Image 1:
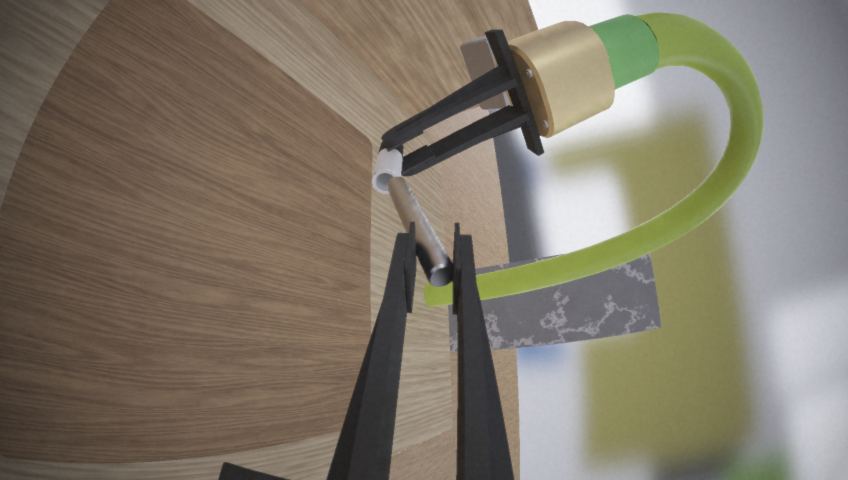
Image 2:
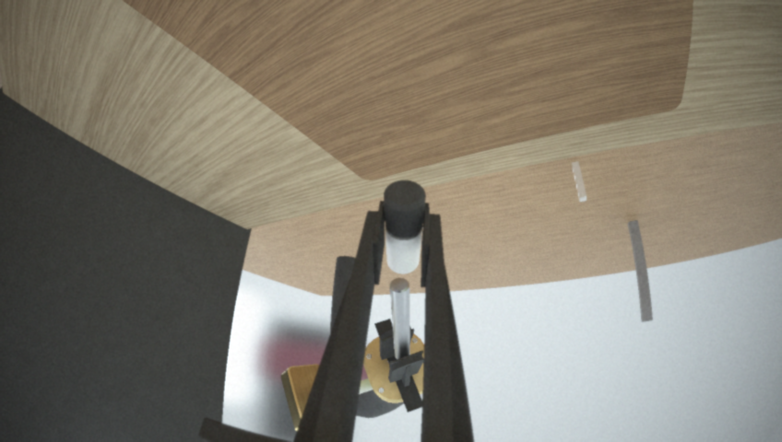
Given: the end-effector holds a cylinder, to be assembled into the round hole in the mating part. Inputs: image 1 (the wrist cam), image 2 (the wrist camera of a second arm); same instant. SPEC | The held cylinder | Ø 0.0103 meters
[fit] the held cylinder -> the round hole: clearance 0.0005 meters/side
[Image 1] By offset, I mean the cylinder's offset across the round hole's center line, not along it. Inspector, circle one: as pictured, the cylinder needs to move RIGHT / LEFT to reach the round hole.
Left

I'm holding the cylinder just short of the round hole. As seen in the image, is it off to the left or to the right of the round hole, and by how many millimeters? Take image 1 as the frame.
To the right, 5.7 mm

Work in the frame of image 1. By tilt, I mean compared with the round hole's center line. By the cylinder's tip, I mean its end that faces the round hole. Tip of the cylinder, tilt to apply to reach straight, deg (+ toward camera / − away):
7°

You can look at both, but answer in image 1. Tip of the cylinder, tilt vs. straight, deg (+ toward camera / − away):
-7°

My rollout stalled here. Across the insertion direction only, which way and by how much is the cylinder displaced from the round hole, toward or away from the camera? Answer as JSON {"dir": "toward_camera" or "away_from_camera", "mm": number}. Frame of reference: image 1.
{"dir": "toward_camera", "mm": 5.5}

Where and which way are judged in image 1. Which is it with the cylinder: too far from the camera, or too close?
Too close to the camera, 5.5 mm.

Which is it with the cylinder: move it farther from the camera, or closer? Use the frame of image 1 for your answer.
Move it farther from the camera, 5.5 mm.

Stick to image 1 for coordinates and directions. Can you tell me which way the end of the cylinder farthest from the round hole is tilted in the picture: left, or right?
Right
